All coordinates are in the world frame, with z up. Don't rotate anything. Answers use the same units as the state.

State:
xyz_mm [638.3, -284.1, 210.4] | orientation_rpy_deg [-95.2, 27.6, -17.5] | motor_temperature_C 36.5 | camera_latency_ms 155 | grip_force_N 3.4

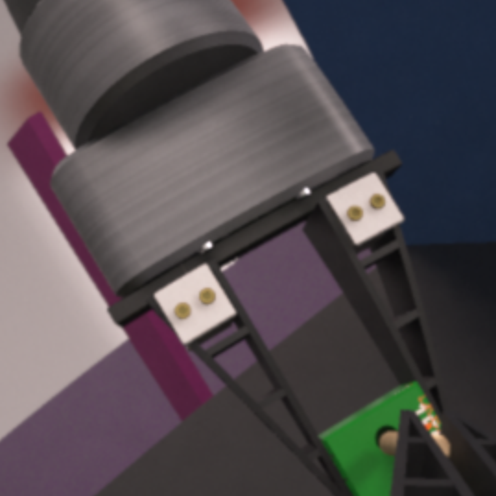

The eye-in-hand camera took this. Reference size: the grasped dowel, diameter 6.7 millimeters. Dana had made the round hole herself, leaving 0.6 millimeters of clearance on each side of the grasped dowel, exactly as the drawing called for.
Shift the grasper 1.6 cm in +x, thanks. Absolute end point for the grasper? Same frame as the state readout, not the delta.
[654.3, -284.1, 210.4]
